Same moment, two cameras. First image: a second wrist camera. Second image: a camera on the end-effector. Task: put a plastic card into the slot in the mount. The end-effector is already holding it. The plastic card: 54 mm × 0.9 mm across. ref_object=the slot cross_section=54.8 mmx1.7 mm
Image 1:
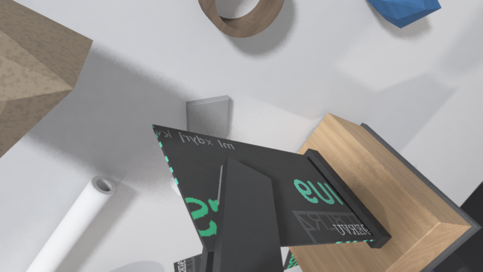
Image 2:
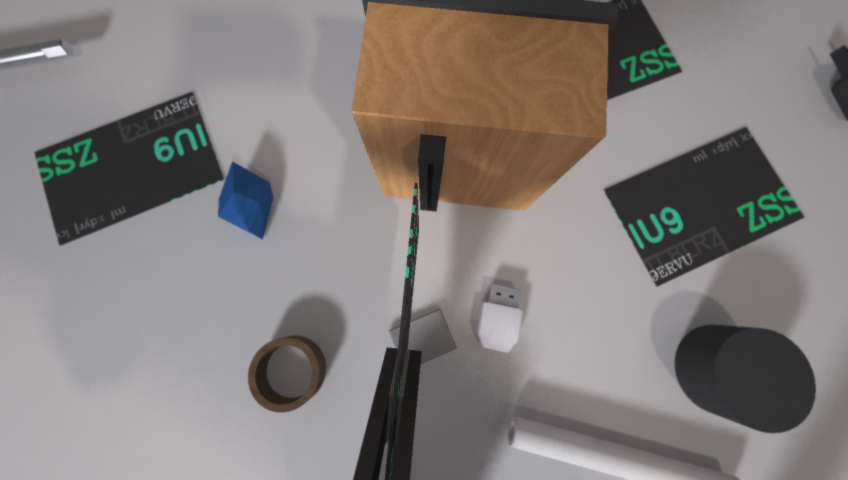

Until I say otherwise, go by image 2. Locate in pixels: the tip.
(417, 209)
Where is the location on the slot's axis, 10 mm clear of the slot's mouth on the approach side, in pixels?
(426, 215)
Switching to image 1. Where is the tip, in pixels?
(335, 193)
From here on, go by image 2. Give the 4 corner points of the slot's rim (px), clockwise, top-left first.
(427, 164), (433, 164), (430, 209), (426, 208)
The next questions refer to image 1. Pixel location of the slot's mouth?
(336, 192)
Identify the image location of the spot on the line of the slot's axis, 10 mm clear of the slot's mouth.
(323, 190)
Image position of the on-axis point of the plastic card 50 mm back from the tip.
(258, 185)
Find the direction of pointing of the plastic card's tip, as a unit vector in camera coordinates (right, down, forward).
[0.75, 0.17, 0.64]
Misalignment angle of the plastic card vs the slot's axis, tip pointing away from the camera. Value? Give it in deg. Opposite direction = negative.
2
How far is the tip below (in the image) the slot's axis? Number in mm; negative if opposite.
0.4
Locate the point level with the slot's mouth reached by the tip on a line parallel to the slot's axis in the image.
(346, 195)
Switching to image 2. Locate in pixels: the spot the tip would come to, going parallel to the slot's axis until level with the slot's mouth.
(420, 185)
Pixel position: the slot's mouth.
(429, 190)
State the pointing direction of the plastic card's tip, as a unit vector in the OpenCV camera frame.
[0.09, -0.97, 0.22]
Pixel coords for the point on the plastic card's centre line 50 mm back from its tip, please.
(403, 350)
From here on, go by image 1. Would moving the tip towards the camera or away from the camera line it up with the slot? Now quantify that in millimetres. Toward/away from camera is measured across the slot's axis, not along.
away, 6.4 mm
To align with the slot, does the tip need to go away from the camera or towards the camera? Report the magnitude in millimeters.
away, 6.4 mm
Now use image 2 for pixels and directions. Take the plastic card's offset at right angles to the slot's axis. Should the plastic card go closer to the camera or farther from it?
Farther
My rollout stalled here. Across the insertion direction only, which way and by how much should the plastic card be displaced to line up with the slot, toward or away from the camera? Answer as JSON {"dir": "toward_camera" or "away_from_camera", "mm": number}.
{"dir": "away_from_camera", "mm": 5.2}
